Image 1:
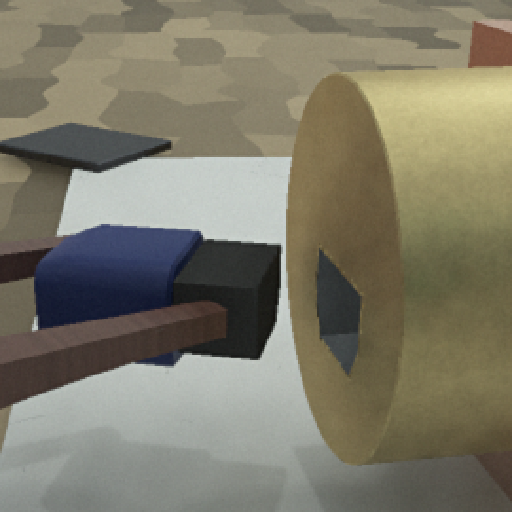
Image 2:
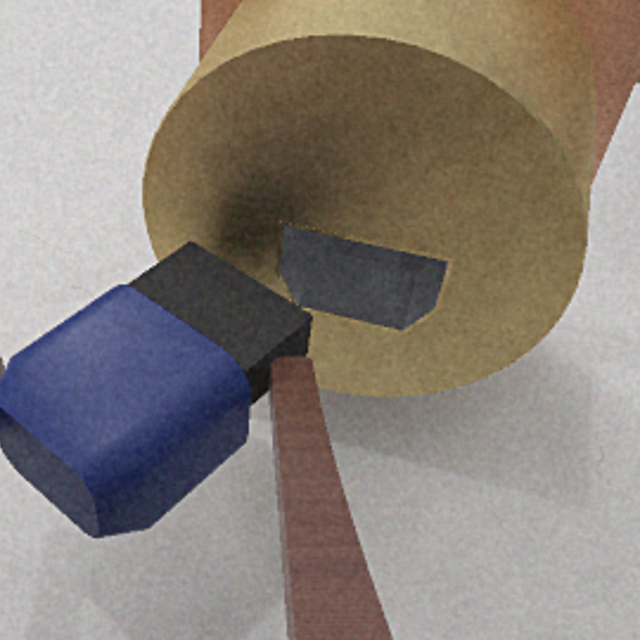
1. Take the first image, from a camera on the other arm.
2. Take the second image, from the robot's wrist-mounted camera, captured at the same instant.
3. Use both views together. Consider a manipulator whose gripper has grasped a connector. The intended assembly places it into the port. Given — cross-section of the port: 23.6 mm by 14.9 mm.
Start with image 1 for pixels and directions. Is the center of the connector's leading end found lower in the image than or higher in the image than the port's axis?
Higher
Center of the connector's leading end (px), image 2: (248, 311)
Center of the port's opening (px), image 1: (336, 313)
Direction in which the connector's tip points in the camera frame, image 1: [0.97, 0.10, -0.22]
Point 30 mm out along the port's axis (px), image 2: (306, 434)
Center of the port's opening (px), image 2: (357, 282)
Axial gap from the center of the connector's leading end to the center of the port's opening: 8 mm
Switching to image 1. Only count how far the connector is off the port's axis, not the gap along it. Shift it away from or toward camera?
Toward
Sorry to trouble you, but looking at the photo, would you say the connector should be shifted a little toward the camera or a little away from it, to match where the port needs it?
toward
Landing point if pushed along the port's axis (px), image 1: (311, 301)
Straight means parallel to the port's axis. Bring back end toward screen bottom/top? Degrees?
Toward screen bottom, 9°
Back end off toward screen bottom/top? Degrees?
Toward screen top, 9°
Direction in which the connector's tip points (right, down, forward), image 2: [0.69, -0.55, 0.47]
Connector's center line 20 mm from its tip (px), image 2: (152, 385)
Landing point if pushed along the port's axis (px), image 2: (262, 278)
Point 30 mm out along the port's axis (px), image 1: (154, 326)
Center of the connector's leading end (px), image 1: (269, 304)
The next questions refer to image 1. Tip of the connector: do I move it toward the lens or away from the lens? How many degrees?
Away from the lens, 23°
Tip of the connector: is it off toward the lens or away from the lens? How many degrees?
Toward the lens, 23°
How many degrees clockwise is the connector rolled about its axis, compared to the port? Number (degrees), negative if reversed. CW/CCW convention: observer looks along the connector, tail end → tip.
0
